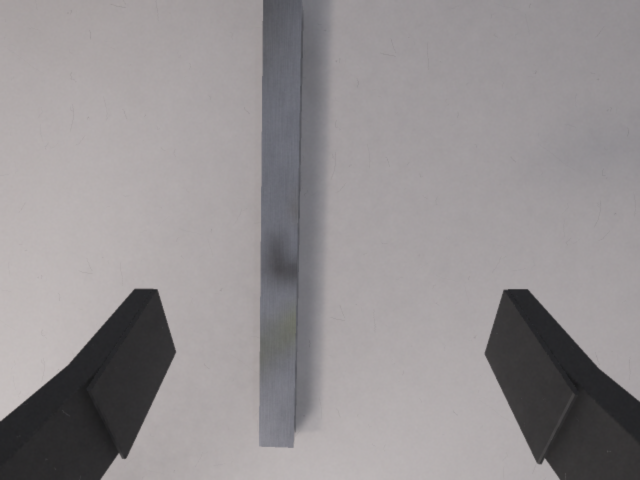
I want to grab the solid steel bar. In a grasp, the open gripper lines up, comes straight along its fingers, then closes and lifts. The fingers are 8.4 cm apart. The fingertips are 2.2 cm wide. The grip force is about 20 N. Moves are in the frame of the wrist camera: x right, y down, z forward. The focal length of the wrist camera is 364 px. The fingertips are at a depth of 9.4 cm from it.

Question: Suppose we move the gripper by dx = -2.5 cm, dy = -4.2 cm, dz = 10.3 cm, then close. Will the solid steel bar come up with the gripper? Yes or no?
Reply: Yes
